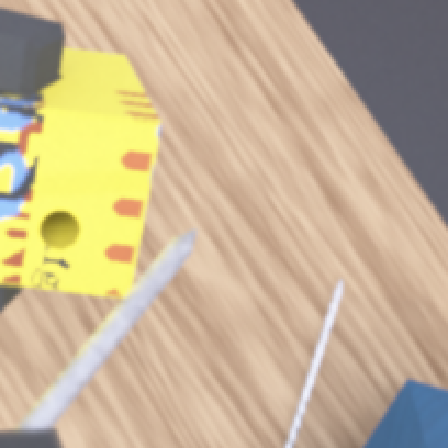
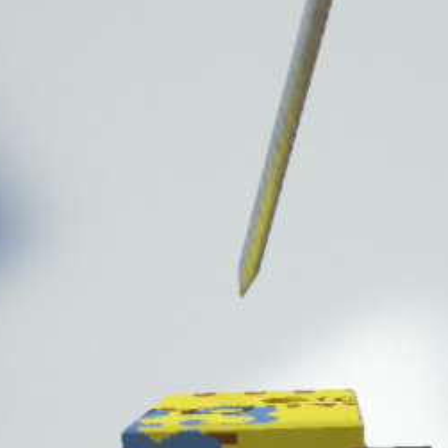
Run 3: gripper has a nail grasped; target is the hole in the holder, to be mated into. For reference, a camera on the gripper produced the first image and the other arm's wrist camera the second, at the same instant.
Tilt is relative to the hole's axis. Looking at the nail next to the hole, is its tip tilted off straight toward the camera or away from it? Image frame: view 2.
Its tip is tilted off away from the camera.
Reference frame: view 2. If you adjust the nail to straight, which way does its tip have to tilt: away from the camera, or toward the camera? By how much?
Toward the camera, 30 degrees
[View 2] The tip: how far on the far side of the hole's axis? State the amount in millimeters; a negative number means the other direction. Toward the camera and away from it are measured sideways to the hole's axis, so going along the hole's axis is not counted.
15.1
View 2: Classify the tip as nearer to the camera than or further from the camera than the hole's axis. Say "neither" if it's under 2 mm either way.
further
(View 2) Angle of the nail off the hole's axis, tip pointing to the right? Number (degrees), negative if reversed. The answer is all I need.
-15
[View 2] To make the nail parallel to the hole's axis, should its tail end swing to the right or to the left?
left
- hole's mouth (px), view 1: (59, 230)
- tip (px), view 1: (195, 229)
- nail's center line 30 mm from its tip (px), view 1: (80, 370)
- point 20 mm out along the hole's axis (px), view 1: (69, 284)
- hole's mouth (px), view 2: (284, 400)
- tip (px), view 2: (241, 296)
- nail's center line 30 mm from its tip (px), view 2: (300, 70)
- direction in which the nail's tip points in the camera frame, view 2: [-0.26, 0.78, 0.57]
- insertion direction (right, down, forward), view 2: [0.03, 0.99, 0.12]
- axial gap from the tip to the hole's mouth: 11.7 mm
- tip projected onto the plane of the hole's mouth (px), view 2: (244, 387)
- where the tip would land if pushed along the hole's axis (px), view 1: (181, 201)
